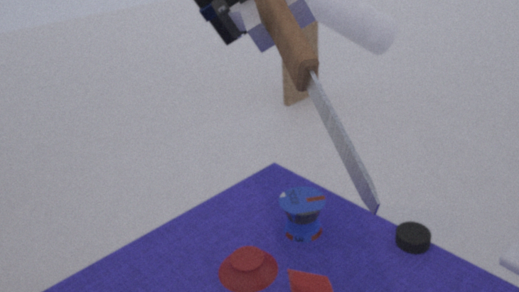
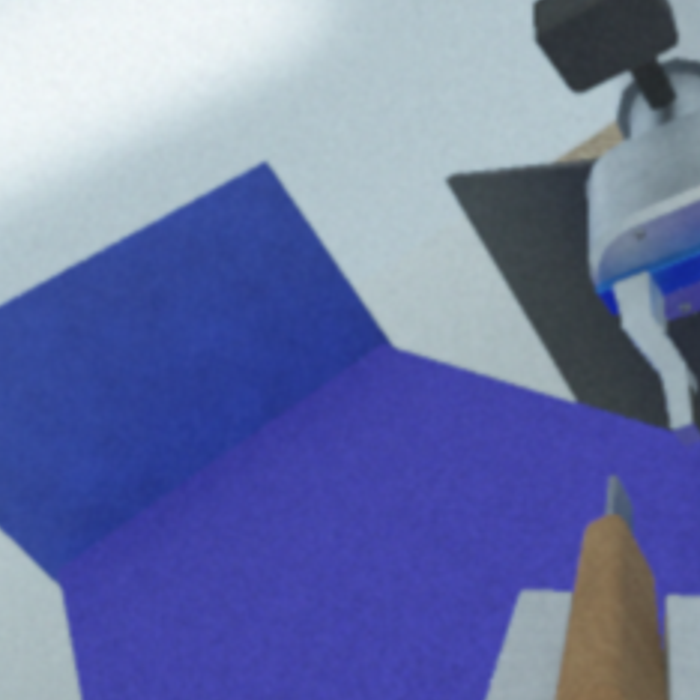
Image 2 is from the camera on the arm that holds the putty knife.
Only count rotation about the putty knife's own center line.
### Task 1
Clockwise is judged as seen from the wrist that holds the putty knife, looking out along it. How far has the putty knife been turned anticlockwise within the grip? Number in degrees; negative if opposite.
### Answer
31

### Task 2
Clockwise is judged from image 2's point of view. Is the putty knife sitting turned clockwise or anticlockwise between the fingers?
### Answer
Anticlockwise

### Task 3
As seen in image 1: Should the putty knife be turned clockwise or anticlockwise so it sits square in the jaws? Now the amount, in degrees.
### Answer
Anticlockwise, 31 degrees
